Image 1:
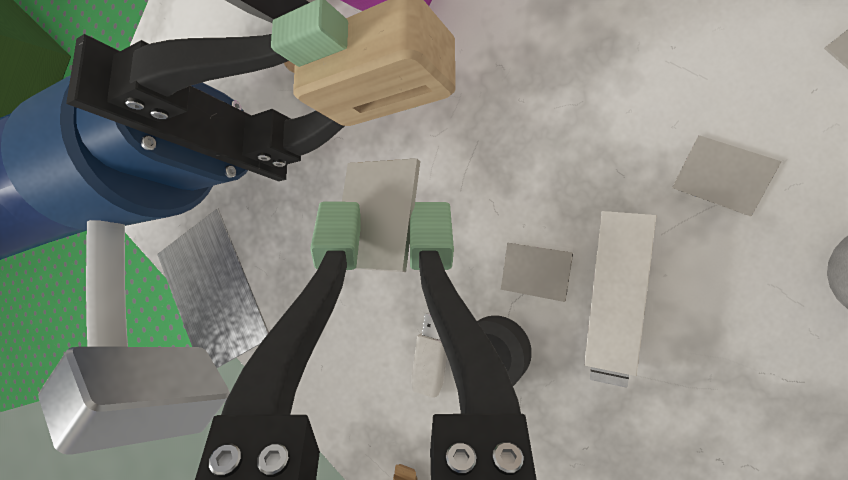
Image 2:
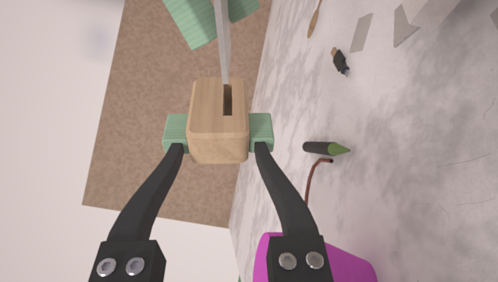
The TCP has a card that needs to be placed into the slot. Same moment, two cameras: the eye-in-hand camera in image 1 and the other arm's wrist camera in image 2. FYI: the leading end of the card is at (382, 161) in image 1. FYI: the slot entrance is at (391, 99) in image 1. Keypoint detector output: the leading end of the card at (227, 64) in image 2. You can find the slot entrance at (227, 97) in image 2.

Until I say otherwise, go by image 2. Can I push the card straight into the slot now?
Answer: No. Swing the card's rear end 2 deg to the right and 7 deg further from the camera, pivoting on its leading end. Turn it 3 deg anticlockwise, as seen from its rear end. Shift the card 3 mm further from the camera. Then push it straight in.
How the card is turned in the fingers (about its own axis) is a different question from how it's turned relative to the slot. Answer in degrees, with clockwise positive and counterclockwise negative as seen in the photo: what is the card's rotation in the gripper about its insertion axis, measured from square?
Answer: -29°
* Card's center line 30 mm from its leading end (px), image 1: (368, 262)
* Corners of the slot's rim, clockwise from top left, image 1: (352, 107), (425, 84), (432, 91), (360, 113)
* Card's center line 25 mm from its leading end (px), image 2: (221, 3)
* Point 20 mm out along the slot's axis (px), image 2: (226, 58)
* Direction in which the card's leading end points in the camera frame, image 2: [0.02, 0.60, 0.80]
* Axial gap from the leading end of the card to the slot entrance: 19 mm
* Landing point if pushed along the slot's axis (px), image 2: (228, 101)
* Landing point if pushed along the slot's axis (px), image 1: (383, 102)
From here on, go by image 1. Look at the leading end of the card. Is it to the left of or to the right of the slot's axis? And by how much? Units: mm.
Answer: Left, 2 mm
